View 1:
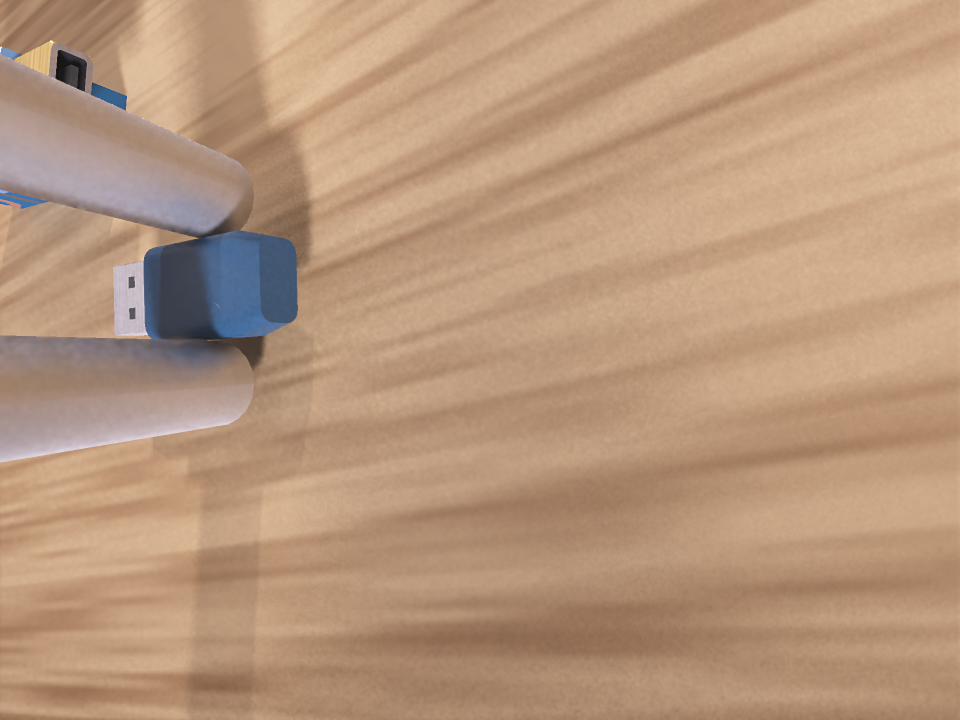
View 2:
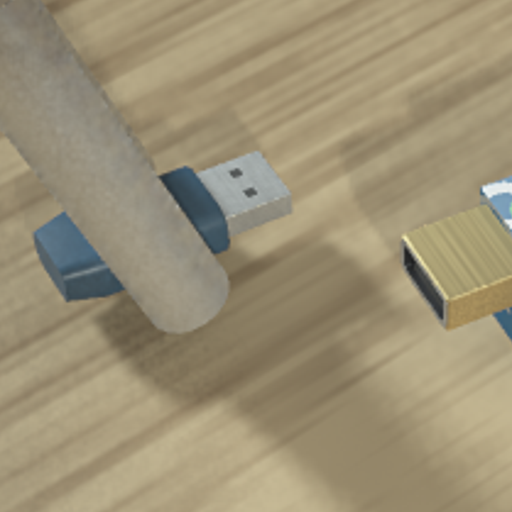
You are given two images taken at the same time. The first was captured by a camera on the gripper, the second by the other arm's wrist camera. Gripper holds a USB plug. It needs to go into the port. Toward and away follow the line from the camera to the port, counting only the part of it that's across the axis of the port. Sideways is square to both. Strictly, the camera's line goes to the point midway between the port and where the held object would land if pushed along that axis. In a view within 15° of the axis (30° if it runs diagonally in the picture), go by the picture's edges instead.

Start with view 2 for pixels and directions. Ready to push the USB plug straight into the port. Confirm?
No. Turn the USB plug 5.0° clockwise, as seen from its rear end. Shift the USB plug 22.8 mm down in the image and 30.1 mm toward the camera. Then push it straight in.
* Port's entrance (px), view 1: (69,89)
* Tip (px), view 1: (125,301)
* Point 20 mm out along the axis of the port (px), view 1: (134,61)
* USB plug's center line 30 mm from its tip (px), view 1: (237,285)
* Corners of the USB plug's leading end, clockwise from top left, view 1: (112,266), (137,268), (138,335), (114,335)
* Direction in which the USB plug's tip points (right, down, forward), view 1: [-0.84, 0.04, 0.55]
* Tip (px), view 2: (276,181)
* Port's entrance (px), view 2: (423,283)
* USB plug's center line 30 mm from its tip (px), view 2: (105,246)
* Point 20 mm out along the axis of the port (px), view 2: (304,329)
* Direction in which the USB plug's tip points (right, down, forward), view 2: [0.86, -0.40, 0.31]
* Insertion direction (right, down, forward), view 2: [0.87, -0.38, 0.30]
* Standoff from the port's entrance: 7.4 mm
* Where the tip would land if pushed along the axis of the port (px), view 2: (317,166)
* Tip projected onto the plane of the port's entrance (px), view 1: (102,303)
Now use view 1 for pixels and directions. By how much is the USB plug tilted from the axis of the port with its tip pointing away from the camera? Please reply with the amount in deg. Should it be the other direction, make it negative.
-0.8
